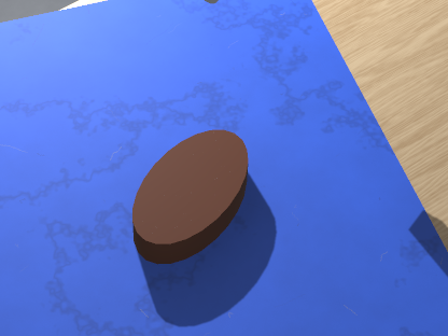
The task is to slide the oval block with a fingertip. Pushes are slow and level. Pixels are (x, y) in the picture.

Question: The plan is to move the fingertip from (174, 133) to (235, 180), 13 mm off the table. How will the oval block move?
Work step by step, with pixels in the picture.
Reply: In the picture, it goes mostly right.
The center of mass is at (191, 194).
The push's line passes above the center of mass.
Pushing right, above the center of mass, turns it clockwise.
Answer: It slides, and turns clockwise by about 40° (seen from above).
